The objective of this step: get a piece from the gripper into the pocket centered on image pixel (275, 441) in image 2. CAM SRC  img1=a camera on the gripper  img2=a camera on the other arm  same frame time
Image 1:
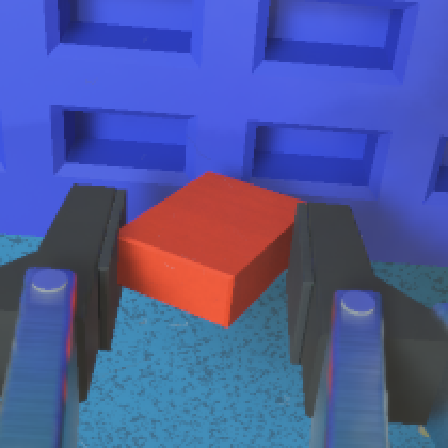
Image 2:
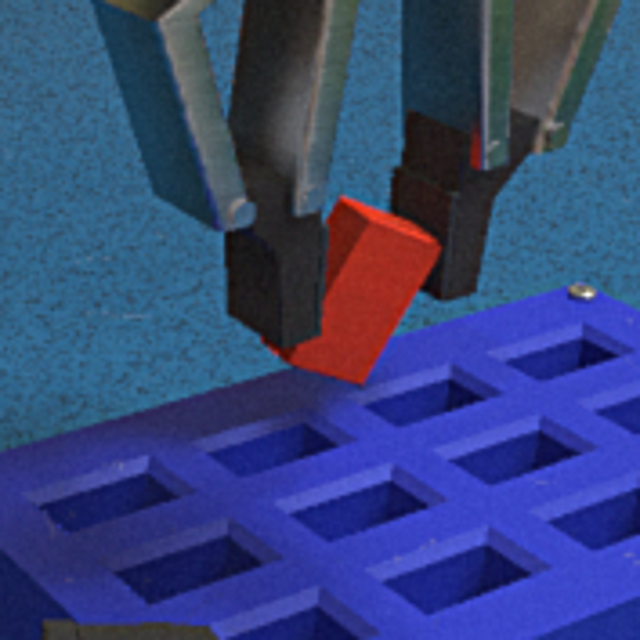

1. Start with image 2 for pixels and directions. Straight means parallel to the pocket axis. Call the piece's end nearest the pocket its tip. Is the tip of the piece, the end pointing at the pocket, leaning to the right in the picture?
No
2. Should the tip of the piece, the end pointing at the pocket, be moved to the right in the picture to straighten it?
Yes
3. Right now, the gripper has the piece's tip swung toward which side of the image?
Left
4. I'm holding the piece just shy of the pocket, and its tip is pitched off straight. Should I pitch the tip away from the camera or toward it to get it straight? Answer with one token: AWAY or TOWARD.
AWAY
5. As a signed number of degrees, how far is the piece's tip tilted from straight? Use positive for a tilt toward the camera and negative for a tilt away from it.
+13°
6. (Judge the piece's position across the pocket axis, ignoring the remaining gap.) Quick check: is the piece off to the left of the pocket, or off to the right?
It's off to the right.
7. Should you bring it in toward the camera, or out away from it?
In toward the camera
